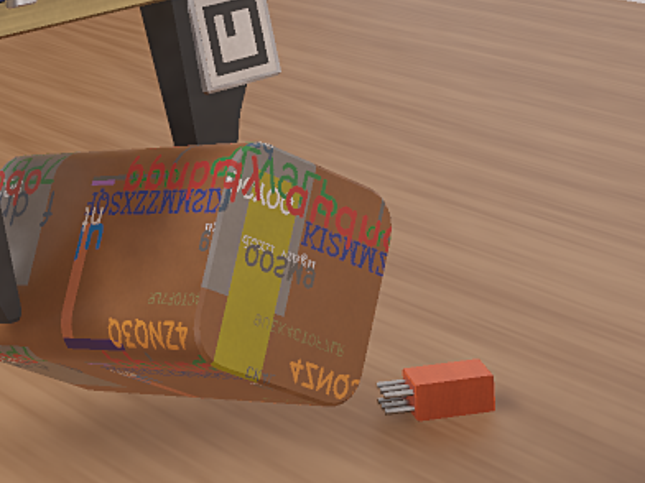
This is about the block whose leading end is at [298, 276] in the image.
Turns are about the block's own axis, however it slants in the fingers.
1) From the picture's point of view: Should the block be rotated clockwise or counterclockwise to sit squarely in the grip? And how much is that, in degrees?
31° counterclockwise

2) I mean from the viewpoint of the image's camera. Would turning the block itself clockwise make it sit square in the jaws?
no

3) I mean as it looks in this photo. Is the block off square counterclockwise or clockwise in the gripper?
clockwise
